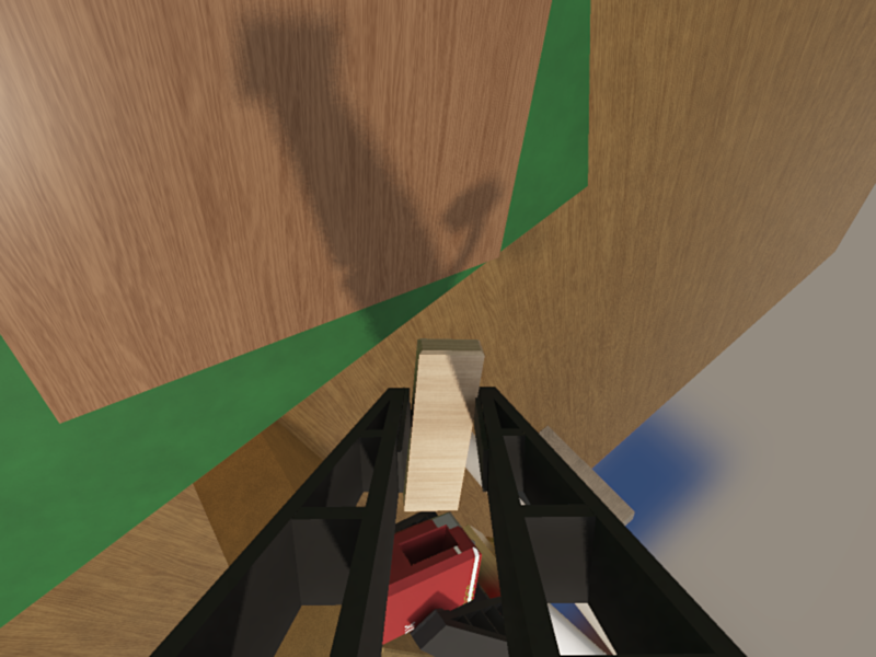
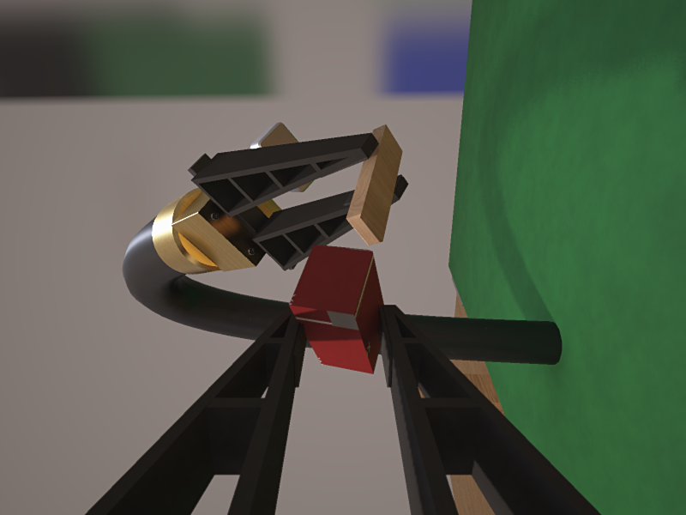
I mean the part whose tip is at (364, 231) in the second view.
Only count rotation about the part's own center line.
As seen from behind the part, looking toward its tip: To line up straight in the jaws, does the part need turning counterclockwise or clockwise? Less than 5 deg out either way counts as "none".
Clockwise
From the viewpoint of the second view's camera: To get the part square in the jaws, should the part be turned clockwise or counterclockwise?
Counterclockwise
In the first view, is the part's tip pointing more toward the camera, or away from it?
Away
